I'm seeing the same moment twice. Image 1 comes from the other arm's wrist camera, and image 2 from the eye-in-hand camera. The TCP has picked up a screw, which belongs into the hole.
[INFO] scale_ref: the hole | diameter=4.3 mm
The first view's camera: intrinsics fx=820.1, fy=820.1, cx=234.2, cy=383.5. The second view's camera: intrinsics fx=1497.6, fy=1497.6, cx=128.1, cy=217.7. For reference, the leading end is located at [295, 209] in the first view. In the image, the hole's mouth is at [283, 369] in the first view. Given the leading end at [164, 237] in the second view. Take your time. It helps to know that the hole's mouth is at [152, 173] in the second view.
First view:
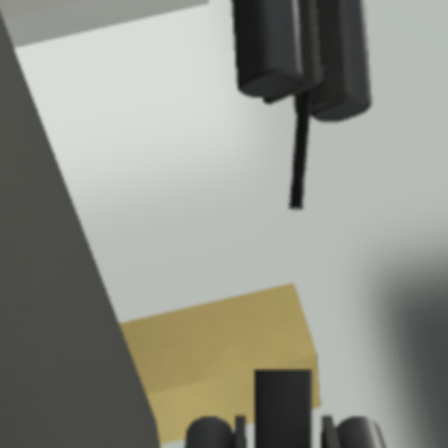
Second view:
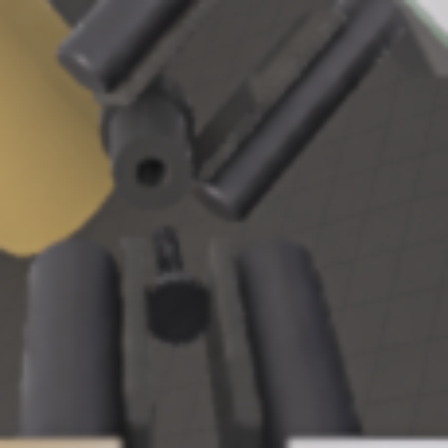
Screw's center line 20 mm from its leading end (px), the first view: [304, 99]
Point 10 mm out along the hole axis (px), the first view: [283, 316]
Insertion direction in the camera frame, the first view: [0.00, 1.00, 0.02]
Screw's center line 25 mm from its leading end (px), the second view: [177, 310]
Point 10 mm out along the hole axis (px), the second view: [155, 200]
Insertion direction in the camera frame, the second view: [-0.02, -0.38, 0.92]
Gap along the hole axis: 30 mm
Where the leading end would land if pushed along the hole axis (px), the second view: [154, 150]
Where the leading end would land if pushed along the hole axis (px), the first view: [295, 369]

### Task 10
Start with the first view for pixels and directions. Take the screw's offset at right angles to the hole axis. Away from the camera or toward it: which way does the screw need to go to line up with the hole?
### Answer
away

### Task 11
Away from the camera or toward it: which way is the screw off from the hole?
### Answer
toward

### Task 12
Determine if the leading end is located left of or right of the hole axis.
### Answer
Right

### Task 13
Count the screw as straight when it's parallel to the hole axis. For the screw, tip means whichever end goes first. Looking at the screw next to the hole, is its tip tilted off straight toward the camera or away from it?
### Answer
Its tip is tilted off away from the camera.

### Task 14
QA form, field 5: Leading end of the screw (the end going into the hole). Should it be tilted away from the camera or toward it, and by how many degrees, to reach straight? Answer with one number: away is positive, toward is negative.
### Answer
-4°

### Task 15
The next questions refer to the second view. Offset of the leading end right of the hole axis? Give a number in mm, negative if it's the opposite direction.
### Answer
1

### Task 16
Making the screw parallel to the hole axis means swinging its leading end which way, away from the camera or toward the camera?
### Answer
Toward

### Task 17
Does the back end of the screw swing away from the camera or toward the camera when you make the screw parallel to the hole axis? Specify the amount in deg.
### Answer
Away, 6°
